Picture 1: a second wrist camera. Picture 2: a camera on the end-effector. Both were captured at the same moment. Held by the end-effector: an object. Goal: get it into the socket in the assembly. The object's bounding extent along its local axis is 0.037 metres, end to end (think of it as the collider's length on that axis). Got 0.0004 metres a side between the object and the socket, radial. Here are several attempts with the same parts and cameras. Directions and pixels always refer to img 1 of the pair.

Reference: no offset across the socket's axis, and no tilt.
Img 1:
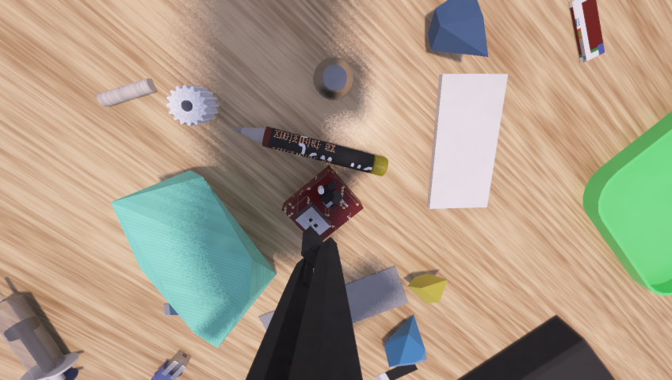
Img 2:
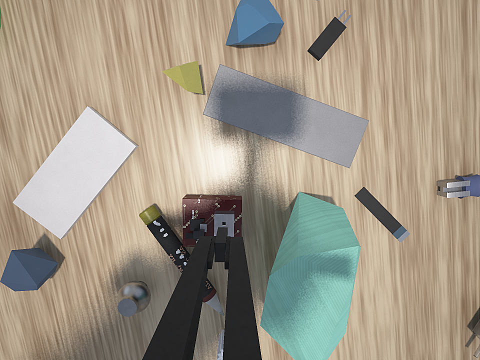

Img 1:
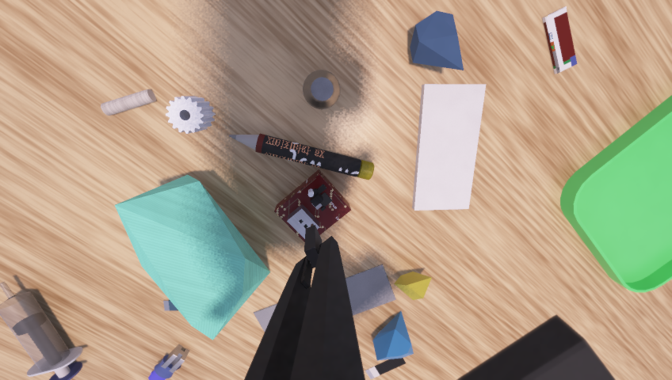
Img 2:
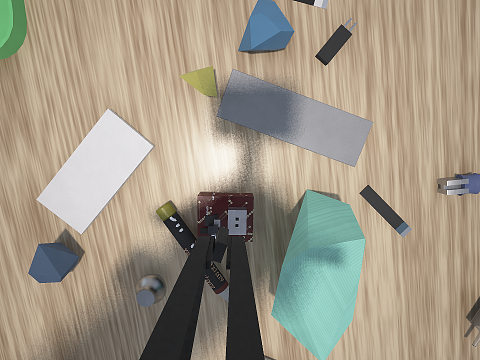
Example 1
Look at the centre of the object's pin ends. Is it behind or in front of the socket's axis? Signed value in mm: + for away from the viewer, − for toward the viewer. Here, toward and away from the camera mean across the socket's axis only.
-6.9

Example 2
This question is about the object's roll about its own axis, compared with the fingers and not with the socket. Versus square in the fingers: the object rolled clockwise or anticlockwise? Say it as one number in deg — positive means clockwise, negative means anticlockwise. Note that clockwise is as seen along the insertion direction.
19

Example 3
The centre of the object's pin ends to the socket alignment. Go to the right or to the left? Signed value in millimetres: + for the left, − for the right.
7.2

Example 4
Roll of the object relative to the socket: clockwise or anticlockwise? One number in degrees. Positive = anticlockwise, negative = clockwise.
-19
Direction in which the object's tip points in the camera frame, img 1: [-0.07, -0.29, 0.95]
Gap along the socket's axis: 21.4 mm

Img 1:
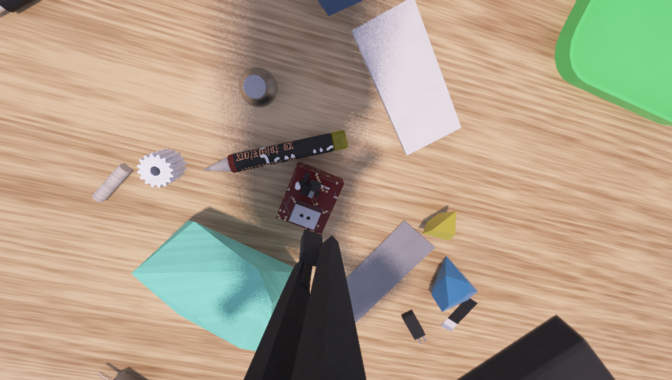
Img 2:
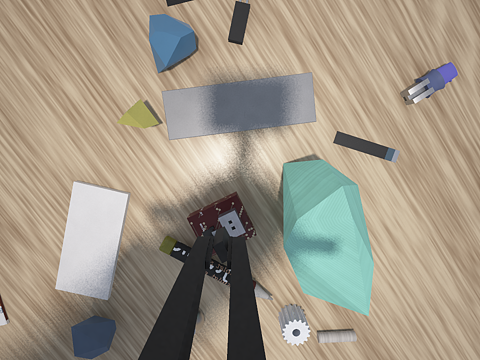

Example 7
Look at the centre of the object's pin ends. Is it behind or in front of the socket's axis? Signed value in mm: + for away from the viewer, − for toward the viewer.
-1.0

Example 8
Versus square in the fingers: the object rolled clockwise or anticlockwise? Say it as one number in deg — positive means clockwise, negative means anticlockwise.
-29

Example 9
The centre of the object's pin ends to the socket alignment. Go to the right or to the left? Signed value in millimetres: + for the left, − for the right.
5.0

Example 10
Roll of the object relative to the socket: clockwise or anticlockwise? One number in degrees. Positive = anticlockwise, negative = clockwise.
2
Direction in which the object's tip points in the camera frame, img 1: [-0.07, -0.29, 0.95]
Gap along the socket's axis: 23.3 mm

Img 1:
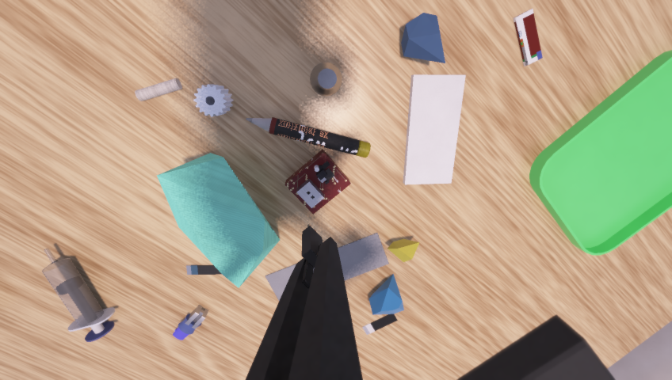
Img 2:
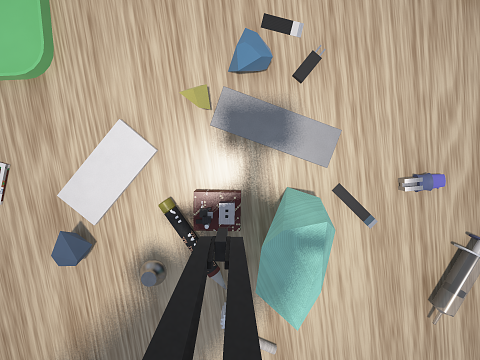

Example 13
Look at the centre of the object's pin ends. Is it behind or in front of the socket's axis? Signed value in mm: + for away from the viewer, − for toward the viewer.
0.0

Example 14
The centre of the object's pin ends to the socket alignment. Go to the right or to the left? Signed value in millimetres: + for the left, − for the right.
0.1
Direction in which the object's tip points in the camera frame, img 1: [-0.10, -0.32, 0.94]
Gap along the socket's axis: 61.2 mm
